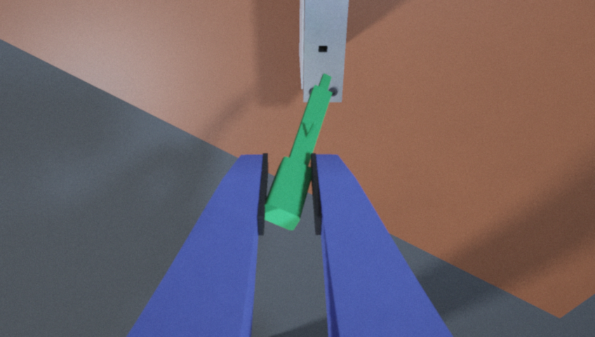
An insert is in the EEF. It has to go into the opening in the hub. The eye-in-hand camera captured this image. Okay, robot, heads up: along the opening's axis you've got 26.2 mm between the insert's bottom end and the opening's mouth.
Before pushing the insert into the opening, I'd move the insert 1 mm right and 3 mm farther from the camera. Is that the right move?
Not yet. That move goes the wrong way. Tilt the insert's back end 15° right and 6° closer to the camera, pivoting on its tip. Turn it 22° counterclockwise, as seen from its back end. Move the insert 1 mm right and 3 mm closer to the camera. Then push it straight in.

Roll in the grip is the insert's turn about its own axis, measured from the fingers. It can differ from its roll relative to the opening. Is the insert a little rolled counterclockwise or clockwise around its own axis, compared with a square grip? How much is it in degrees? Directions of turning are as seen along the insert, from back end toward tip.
Unclear from this view: probably between 42° clockwise and 13° clockwise. A closer look or another angle would help.

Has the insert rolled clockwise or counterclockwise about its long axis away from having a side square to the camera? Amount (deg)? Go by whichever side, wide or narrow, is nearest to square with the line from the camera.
Unclear from this view: probably between 14° clockwise and 14° counterclockwise. I'd look again from closer, or from another side.

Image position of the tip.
[326, 77]

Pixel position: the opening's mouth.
[322, 49]

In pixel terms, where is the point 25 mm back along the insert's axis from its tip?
[315, 111]

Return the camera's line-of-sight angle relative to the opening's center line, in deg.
18

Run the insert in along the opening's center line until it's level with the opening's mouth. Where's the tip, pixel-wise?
[322, 56]
